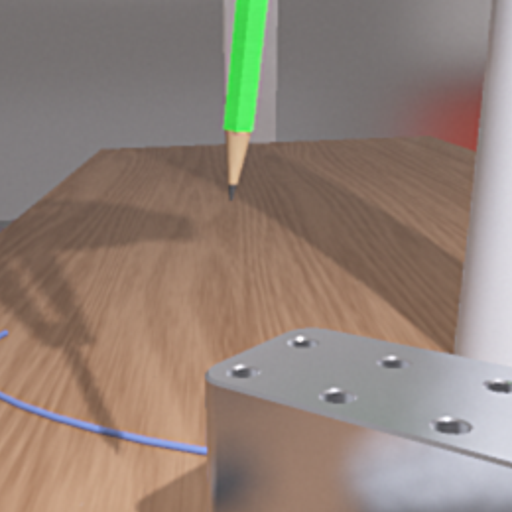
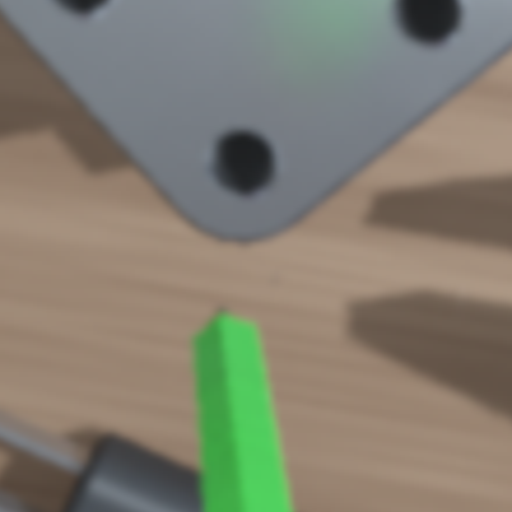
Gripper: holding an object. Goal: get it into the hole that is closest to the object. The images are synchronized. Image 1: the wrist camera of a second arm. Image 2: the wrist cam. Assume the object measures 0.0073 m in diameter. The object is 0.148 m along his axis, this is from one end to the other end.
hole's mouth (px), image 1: [243, 371]
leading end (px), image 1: [230, 200]
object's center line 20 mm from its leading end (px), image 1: [240, 111]
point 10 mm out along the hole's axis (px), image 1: [243, 336]
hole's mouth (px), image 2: [243, 164]
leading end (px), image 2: [222, 310]
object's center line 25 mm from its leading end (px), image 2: [230, 372]
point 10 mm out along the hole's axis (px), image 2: [236, 187]
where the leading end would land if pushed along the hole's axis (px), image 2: [252, 189]
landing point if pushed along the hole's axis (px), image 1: [232, 374]
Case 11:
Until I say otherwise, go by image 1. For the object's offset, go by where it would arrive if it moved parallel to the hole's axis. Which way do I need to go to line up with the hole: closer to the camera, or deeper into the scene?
Deeper into the scene.
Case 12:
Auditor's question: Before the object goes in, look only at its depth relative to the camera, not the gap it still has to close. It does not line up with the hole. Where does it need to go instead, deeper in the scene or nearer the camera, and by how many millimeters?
Deeper in the scene, 1.7 mm
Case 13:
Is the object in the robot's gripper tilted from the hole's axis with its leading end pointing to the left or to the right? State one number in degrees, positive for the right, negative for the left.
-6.7
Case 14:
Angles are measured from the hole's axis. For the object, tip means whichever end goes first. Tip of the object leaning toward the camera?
No
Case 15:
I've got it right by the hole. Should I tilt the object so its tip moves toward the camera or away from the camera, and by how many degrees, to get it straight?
Tip toward the camera, 5.2°
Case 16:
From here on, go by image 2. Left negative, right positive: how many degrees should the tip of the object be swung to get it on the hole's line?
4.8°
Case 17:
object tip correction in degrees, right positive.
4.8
